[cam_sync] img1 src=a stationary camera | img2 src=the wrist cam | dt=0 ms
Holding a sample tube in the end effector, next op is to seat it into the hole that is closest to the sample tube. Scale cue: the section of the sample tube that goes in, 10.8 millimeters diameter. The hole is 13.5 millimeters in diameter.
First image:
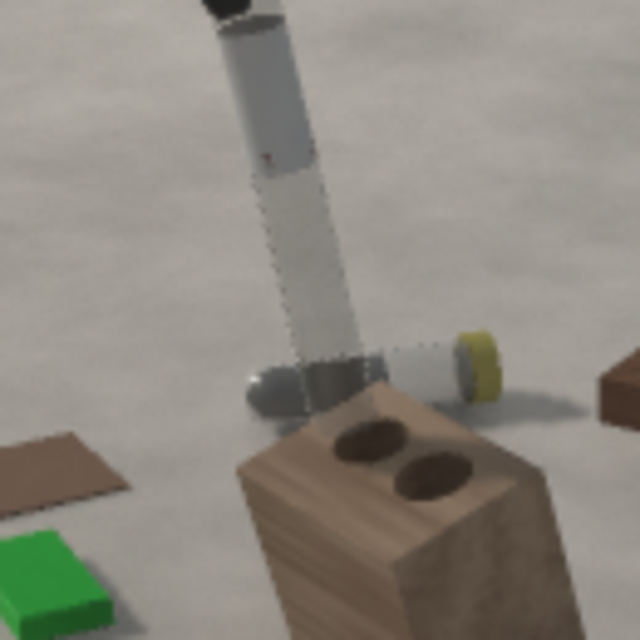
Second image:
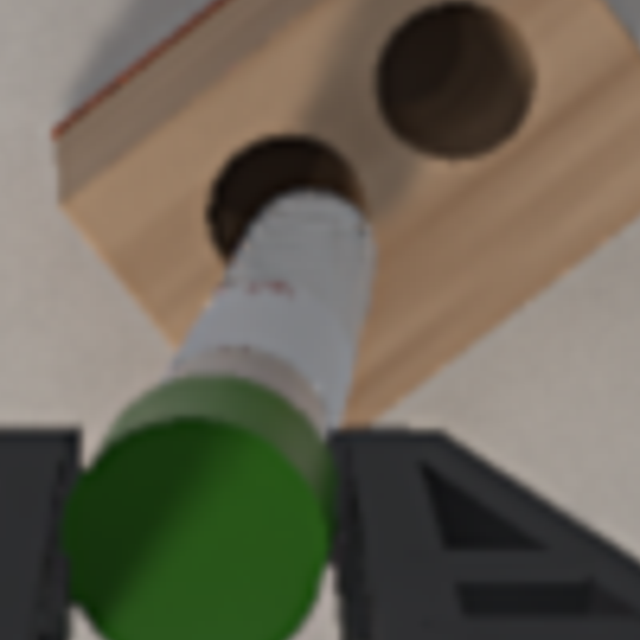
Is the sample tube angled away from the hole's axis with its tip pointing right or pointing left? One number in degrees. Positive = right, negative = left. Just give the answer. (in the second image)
9.1
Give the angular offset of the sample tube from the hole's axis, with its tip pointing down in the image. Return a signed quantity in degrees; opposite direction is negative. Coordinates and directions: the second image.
1.0
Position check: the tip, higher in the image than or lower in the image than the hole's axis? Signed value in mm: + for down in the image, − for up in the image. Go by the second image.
2.9
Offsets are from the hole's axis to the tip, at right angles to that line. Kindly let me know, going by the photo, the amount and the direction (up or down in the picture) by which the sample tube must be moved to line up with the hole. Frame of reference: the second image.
Up, 2.9 mm
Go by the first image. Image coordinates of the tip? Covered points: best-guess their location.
[346, 423]
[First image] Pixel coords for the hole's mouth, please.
[371, 441]
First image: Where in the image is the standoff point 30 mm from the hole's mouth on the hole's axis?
[325, 287]
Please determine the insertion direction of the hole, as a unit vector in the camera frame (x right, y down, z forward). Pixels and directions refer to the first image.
[0.18, 0.78, 0.59]
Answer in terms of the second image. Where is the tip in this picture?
[312, 257]
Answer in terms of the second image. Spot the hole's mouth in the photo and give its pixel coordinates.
[286, 212]
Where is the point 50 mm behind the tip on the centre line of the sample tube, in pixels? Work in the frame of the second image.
[262, 379]
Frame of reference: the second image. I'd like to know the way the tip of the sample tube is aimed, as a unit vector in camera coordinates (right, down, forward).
[0.16, -0.10, 0.98]
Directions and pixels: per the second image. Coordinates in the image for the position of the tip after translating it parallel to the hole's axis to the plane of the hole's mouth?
[306, 246]
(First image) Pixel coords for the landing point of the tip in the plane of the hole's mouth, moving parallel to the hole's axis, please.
[354, 449]
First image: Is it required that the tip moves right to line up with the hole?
yes
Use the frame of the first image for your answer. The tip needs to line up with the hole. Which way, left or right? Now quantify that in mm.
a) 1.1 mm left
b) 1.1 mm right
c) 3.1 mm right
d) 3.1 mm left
c
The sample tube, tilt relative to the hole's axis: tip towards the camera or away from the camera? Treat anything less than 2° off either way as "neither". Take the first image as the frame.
towards
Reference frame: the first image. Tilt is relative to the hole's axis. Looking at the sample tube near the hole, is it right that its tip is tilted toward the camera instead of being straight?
Yes
